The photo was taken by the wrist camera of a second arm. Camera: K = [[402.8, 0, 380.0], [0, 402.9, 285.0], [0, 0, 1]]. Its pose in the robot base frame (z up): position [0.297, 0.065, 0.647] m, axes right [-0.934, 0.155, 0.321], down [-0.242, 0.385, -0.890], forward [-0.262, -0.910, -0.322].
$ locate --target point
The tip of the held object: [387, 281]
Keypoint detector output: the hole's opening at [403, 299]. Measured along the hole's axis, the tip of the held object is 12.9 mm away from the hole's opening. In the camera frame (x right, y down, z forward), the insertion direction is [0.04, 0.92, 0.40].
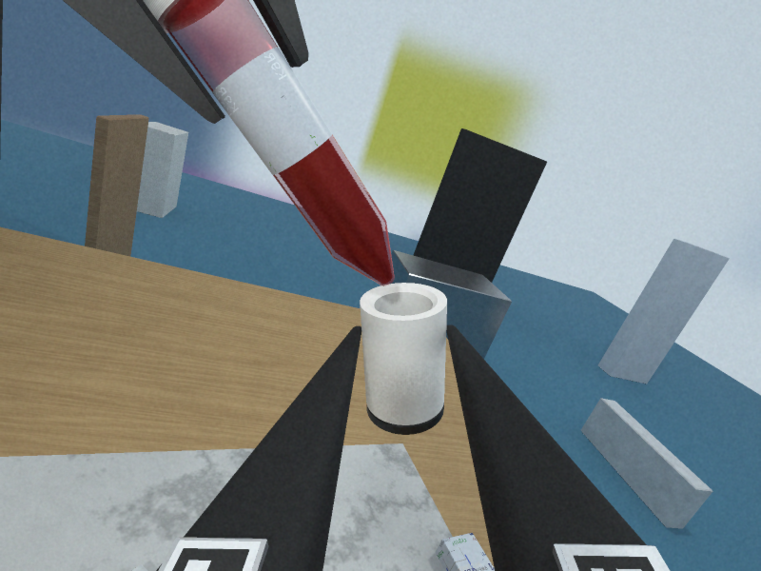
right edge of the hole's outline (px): [432, 299]
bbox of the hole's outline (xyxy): [374, 288, 432, 313]
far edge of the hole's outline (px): [402, 288]
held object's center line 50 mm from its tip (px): [310, 167]
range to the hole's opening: 16.8 cm
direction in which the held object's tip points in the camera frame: [0.51, 0.74, 0.44]
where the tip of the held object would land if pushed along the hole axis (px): [388, 311]
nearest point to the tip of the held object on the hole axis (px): [402, 270]

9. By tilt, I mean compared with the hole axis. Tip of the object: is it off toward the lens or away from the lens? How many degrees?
Away from the lens, 8°

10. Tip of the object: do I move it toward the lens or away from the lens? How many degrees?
Toward the lens, 8°

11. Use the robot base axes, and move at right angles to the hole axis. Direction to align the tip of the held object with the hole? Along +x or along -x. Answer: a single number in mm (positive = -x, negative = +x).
7

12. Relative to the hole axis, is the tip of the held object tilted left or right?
right

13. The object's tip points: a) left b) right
b

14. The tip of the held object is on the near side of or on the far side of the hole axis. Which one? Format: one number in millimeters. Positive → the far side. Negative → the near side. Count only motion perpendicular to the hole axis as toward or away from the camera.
-10

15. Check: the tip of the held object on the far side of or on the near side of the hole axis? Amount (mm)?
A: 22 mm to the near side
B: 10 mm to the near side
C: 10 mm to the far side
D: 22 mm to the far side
B

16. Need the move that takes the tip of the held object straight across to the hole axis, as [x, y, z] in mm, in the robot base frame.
[-7.1, -9.0, 2.8]

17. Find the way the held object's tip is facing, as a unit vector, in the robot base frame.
[-0.77, -0.04, -0.64]

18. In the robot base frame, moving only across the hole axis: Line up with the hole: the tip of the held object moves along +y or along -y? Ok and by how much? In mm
-y, 9 mm
